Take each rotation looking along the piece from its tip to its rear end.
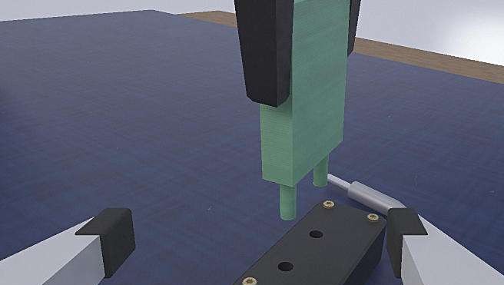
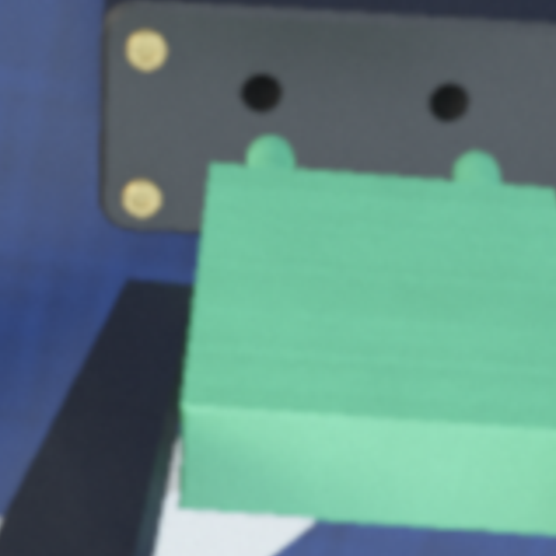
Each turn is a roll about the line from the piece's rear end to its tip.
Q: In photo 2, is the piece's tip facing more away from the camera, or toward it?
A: Away
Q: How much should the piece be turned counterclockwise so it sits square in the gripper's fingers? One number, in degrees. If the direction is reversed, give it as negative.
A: 0
